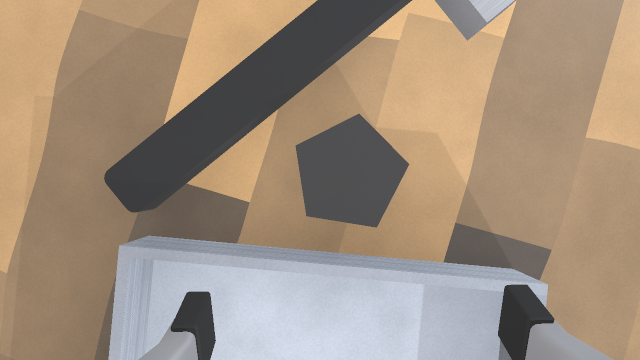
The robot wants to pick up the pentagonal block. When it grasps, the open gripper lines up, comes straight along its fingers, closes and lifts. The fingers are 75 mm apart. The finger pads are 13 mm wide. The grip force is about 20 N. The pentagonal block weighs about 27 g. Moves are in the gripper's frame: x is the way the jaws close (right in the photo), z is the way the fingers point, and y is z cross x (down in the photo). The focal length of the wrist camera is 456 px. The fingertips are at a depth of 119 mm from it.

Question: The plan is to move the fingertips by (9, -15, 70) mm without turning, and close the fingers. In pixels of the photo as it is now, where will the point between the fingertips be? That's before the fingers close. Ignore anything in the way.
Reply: (363, 171)

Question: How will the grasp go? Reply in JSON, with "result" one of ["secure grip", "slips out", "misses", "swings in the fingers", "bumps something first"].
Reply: {"result": "secure grip"}

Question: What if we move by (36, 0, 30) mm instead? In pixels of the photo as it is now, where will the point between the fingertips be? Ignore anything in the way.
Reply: (459, 253)
